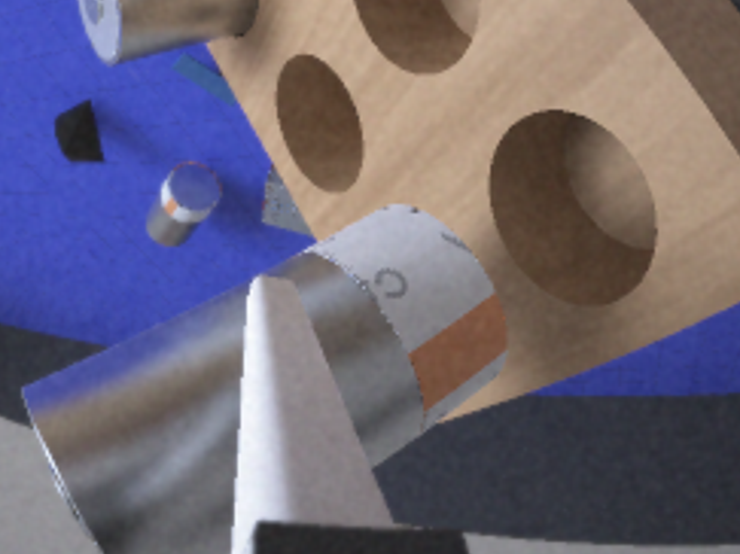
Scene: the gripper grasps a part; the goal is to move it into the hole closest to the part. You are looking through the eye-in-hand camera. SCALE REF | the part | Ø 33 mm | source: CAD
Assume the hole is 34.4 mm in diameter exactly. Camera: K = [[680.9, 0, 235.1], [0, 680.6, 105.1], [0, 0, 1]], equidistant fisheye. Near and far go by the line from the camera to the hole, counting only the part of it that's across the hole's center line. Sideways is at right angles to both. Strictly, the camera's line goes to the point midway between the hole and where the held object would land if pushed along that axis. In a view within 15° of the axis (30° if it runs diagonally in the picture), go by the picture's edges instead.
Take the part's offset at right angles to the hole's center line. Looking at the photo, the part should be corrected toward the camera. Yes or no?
Yes
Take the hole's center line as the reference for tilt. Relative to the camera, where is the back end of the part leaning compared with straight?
Away from the camera
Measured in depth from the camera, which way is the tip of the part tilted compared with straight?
Toward the camera
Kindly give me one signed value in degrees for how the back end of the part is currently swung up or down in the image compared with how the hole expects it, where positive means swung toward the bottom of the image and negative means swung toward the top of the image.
+3°
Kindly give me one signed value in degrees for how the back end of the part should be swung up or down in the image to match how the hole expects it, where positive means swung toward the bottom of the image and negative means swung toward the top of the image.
-3°
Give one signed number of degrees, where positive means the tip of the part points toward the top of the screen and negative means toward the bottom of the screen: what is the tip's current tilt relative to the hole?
3
